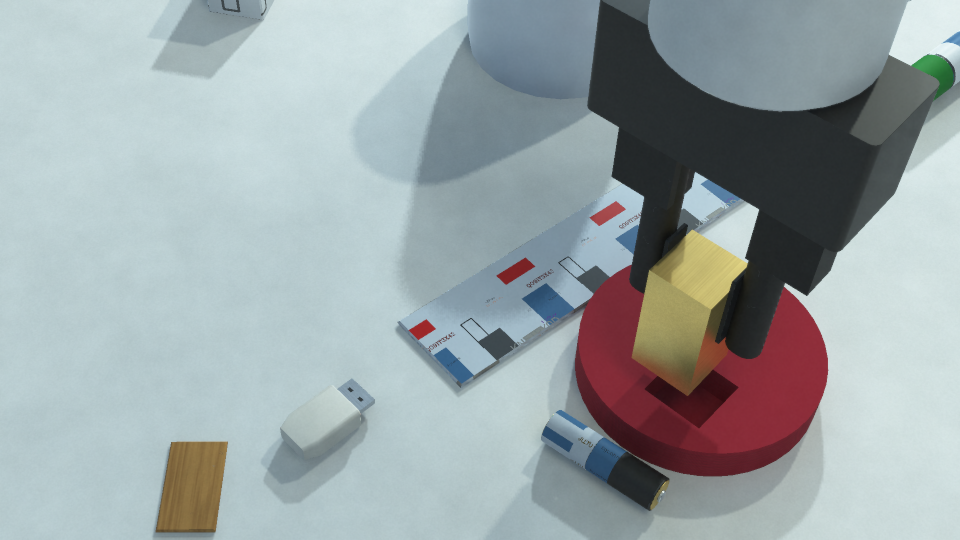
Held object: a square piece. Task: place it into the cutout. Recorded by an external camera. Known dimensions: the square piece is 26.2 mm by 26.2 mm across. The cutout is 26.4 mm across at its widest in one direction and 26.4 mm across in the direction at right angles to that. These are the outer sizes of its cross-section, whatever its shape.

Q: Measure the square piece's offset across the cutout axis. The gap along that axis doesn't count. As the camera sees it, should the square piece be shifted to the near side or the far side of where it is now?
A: the near side

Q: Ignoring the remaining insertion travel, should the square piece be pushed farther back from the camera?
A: No.

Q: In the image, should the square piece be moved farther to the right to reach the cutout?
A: Yes

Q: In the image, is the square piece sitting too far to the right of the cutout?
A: No

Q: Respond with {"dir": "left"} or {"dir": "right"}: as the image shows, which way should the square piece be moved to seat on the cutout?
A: {"dir": "right"}
